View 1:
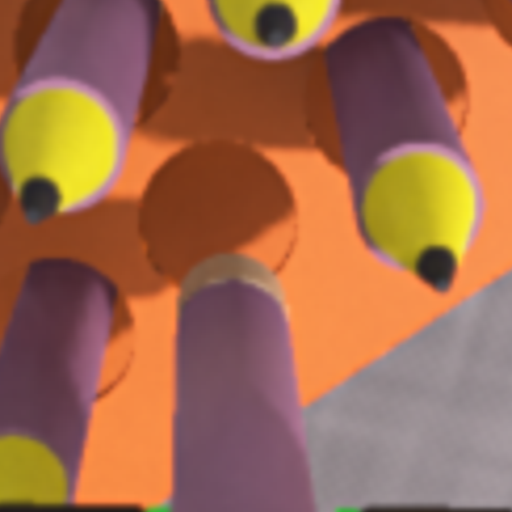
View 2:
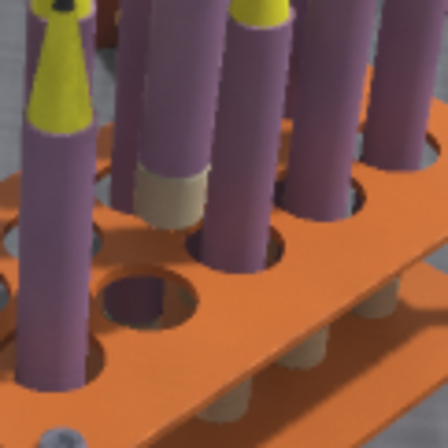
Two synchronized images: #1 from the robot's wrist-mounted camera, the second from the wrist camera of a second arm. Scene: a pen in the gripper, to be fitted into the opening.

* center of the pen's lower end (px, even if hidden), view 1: x=230, y=304
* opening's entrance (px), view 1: x=217, y=221
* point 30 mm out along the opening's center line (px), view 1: x=212, y=310
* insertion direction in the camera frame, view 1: [0.01, -0.44, 0.90]
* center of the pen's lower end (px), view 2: x=167, y=213
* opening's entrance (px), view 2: x=146, y=297
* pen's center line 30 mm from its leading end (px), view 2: x=187, y=31
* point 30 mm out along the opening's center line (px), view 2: x=158, y=129
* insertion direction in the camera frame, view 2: [0.00, 0.82, 0.58]
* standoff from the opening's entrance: 18 mm
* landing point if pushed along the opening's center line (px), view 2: x=159, y=309
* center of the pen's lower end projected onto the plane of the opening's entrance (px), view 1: x=232, y=253
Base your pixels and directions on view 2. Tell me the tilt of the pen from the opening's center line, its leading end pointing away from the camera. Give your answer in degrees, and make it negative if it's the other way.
-1
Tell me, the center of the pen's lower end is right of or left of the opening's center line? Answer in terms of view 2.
right
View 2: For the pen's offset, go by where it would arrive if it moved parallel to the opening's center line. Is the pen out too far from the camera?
No
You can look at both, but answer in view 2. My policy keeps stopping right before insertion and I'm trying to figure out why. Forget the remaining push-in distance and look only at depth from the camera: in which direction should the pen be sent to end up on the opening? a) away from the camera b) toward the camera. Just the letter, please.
a
